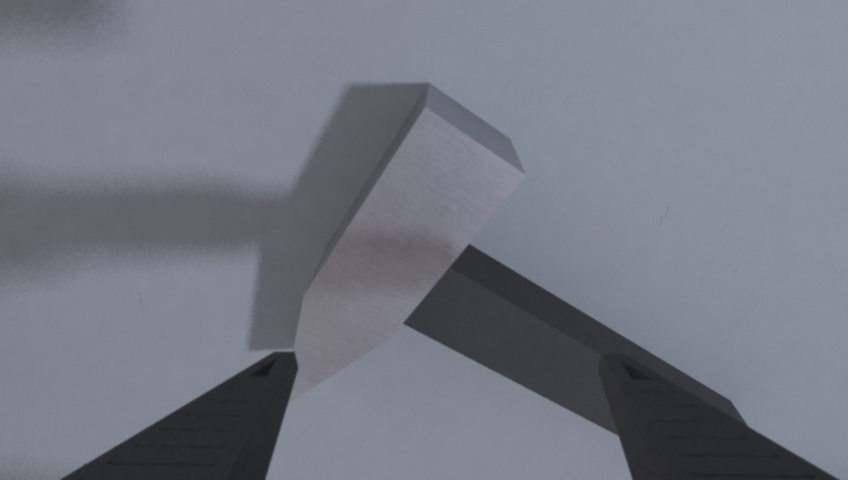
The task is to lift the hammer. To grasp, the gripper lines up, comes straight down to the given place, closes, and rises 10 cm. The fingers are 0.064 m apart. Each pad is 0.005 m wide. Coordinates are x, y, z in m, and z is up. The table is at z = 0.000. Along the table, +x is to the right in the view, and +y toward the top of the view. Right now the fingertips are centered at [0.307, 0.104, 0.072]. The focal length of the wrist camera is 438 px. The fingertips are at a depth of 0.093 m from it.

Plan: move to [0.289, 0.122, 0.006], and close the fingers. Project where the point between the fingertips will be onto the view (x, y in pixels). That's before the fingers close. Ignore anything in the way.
[390, 165]

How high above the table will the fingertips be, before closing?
0.006 m

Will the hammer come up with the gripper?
No

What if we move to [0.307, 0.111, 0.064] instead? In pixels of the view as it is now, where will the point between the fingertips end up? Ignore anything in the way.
[446, 307]

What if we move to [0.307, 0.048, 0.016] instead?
[441, 358]

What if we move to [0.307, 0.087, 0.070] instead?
[443, 404]

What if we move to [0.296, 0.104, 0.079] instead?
[392, 384]

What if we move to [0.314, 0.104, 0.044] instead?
[473, 283]

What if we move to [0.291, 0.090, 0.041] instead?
[391, 314]
